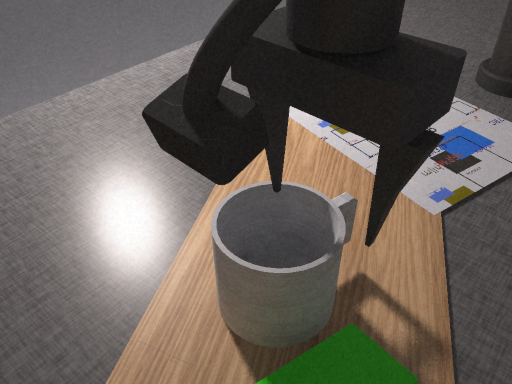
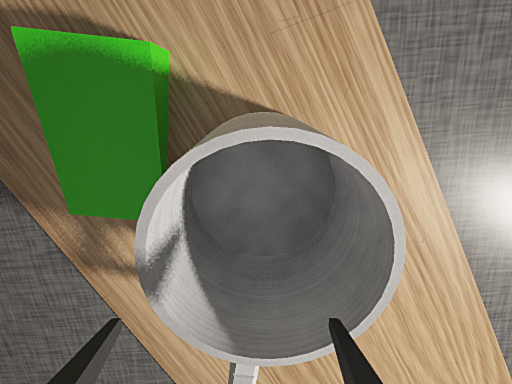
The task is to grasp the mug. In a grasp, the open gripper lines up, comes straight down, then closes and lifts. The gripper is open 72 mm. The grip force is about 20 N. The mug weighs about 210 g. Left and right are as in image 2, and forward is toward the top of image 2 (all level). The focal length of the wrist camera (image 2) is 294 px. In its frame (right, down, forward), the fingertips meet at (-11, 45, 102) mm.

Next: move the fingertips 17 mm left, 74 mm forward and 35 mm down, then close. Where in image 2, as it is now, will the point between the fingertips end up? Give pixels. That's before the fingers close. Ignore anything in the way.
(184, 97)

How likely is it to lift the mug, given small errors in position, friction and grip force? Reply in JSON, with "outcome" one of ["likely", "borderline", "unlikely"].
{"outcome": "unlikely"}

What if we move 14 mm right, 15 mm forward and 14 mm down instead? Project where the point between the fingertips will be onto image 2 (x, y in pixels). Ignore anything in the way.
(265, 261)

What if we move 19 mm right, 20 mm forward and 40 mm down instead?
(274, 223)

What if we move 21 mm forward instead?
(223, 269)

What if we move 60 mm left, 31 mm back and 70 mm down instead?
(138, 278)

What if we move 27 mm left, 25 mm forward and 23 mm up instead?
(105, 307)

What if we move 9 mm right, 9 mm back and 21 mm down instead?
(252, 303)
